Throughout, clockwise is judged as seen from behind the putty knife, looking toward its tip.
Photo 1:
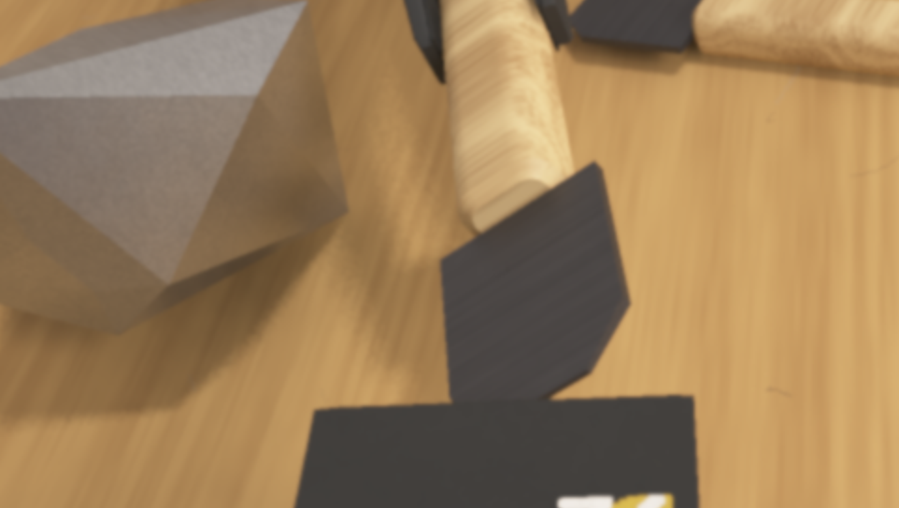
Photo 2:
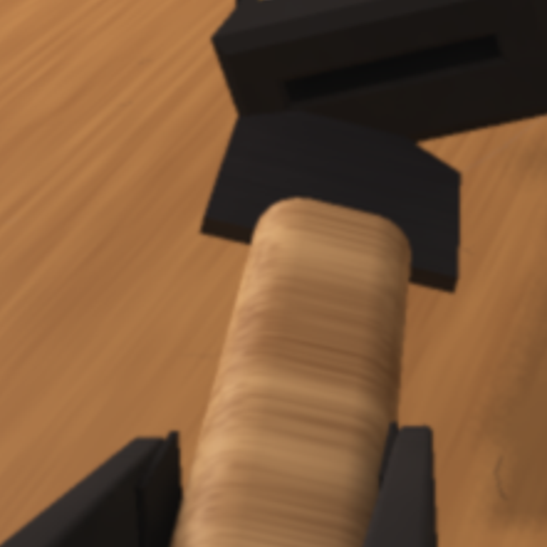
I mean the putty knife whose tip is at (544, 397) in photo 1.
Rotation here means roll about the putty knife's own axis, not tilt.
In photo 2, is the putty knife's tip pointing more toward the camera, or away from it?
away
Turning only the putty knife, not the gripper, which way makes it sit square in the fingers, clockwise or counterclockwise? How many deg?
counterclockwise, 18 degrees
